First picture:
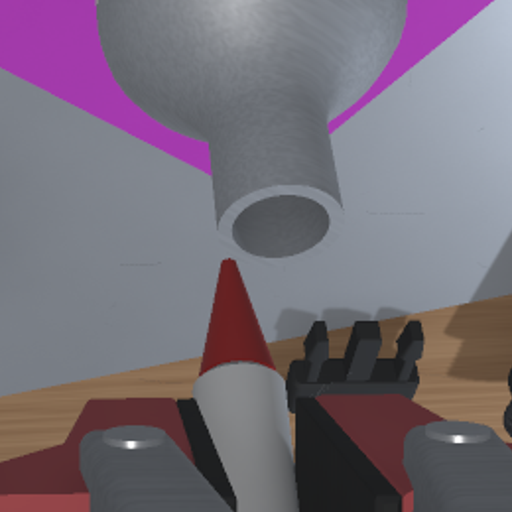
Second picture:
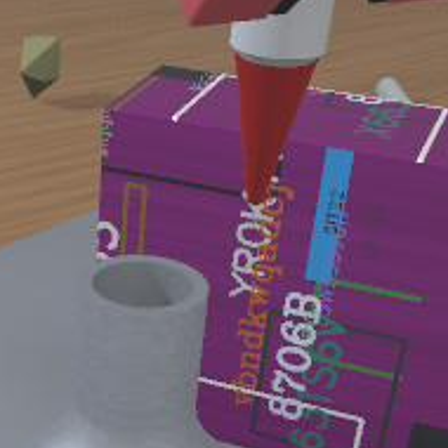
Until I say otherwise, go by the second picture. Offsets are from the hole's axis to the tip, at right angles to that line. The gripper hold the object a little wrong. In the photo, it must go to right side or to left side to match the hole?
Left side

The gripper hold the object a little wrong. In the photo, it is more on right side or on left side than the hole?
Right side

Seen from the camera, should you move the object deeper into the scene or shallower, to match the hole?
Deeper

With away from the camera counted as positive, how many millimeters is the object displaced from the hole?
-2.1 mm

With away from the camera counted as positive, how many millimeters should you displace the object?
2.1 mm
